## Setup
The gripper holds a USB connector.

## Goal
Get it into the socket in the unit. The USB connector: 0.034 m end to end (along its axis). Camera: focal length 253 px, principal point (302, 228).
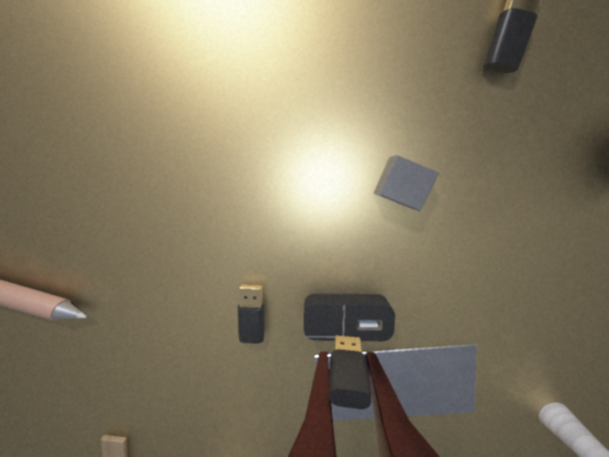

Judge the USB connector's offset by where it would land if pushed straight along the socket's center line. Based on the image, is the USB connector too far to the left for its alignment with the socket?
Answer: Yes
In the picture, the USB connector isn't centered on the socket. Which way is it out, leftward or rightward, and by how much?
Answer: Leftward, 13 mm
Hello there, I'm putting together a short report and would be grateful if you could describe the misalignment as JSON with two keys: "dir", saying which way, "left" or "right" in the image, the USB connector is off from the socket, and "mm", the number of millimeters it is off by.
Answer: {"dir": "left", "mm": 13}
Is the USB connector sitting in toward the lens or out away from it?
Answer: in
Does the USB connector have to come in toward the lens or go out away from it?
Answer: out
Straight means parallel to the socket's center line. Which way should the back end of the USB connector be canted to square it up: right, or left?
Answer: It should be canted right.
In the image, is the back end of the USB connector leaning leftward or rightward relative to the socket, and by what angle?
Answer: Leftward, 6.3°
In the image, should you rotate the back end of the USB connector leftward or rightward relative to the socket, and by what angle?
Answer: Rightward, 6.3°
